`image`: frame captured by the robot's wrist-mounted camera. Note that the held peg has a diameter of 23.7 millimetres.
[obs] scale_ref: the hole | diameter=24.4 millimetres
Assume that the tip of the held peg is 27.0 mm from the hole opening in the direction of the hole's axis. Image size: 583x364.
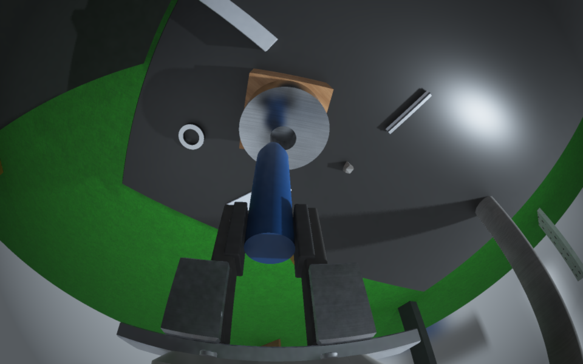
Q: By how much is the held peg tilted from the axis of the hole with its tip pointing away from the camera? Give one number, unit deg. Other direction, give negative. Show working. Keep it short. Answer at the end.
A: Tip at [273, 150]
50 mm back along its center line: [271, 187]
If it were straight, that would be at [271, 187]
The difference has a component of 0.0 px farther from the camera
At about 1.3 px/mm, that's 0.0 / 1.3 = 0.0 mm
Its back end leans asin(0.0 / 50) = 0° that way
=> 0
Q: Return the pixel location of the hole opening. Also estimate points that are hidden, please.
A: [283, 138]
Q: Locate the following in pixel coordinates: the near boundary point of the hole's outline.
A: [283, 126]
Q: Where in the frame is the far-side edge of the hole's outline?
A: [282, 150]
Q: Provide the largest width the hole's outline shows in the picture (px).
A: 27
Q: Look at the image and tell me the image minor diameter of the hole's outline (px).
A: 24
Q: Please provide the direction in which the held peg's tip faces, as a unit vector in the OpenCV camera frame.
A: [-0.05, -0.58, 0.82]
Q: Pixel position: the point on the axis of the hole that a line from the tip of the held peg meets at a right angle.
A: [283, 152]
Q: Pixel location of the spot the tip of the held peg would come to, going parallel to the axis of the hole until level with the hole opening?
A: [273, 136]
